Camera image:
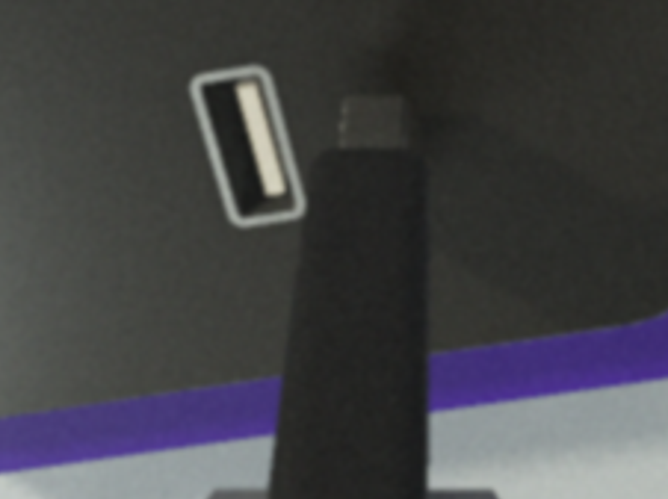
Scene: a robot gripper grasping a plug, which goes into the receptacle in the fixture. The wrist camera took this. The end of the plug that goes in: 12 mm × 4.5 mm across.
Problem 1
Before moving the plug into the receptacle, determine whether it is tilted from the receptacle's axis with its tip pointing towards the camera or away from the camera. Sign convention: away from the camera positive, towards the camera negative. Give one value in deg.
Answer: +0.8
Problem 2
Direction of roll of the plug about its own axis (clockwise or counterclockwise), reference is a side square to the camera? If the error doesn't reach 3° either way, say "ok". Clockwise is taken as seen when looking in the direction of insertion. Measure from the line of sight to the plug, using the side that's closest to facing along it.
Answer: counterclockwise
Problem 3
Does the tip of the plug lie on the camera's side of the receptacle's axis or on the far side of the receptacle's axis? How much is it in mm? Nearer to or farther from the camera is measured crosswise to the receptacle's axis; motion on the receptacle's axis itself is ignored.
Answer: camera's side, 2.5 mm
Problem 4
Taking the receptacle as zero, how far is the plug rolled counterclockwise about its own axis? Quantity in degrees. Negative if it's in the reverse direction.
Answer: -10.7
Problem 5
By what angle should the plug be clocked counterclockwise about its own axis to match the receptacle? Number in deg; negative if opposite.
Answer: +10.7
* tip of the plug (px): (376, 166)
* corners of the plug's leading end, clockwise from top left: (344, 95), (405, 95), (407, 233), (349, 233)
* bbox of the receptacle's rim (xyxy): [197, 72, 299, 220]
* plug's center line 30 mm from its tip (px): (361, 408)
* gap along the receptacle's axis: 4.2 mm
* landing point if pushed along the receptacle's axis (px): (379, 139)
